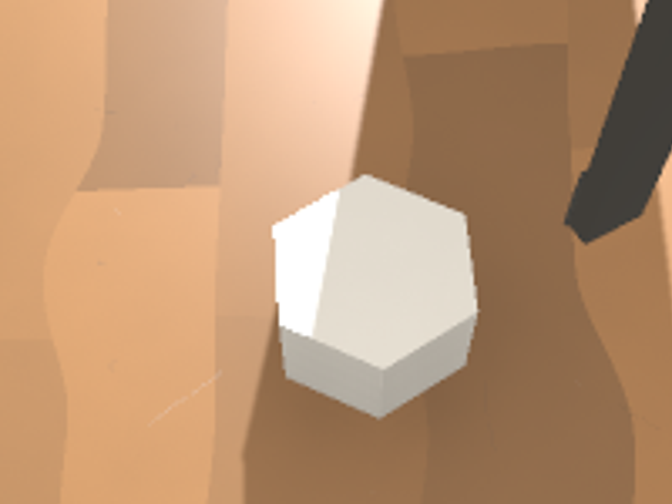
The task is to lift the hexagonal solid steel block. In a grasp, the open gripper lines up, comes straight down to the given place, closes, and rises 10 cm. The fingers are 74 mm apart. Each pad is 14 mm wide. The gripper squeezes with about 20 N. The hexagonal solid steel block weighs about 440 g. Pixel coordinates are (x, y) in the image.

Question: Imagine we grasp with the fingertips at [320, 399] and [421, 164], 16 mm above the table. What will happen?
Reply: It's held firmly, and lifts cleanly.
